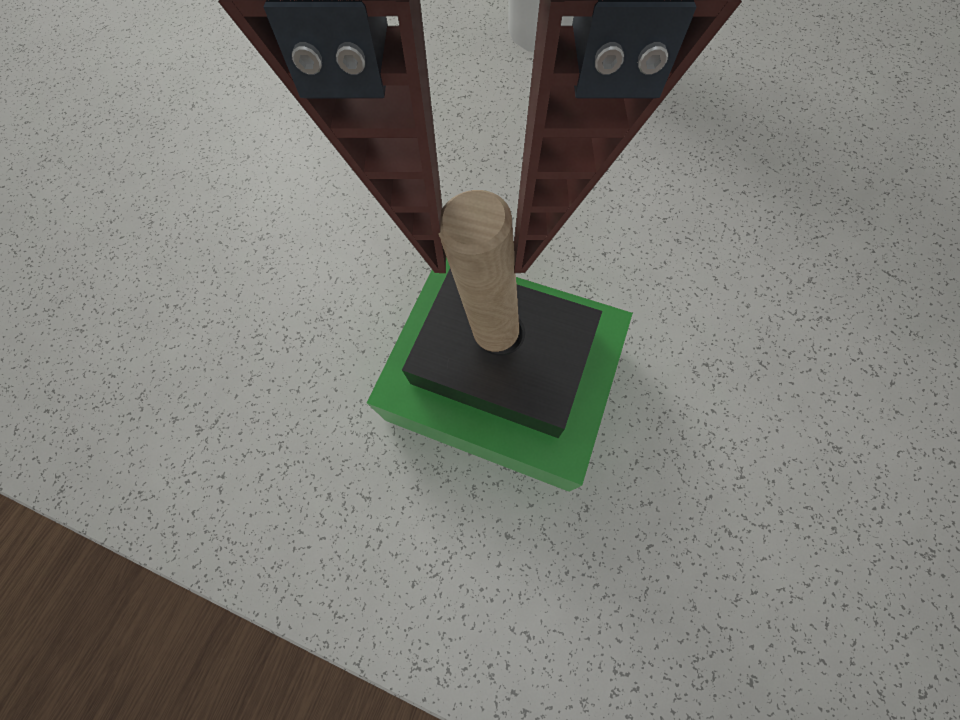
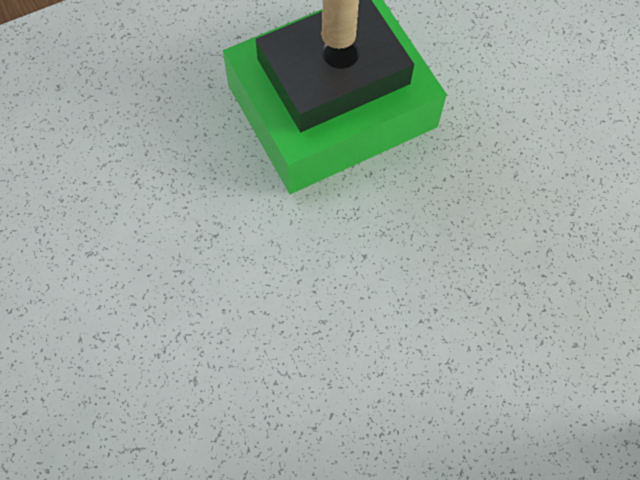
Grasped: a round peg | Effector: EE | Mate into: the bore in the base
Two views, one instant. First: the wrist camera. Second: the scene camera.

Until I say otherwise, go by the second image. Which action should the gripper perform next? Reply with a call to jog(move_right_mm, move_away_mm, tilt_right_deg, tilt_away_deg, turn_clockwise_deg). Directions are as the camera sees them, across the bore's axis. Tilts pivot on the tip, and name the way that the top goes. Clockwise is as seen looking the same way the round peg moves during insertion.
jog(1.9, -4.4, 0, -5, 0)
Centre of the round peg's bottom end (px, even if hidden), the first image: x=496, y=331
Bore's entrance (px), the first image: x=500, y=332
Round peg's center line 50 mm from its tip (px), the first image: x=486, y=283
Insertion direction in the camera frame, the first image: [0.04, 0.36, 0.93]
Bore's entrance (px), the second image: x=340, y=53
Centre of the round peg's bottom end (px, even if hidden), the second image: x=338, y=37
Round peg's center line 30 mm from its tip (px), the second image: x=340, y=4
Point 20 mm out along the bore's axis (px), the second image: x=341, y=34
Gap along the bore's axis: 11 mm
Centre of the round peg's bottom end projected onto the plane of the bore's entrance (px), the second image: x=338, y=47
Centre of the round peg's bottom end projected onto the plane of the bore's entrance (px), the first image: x=496, y=340
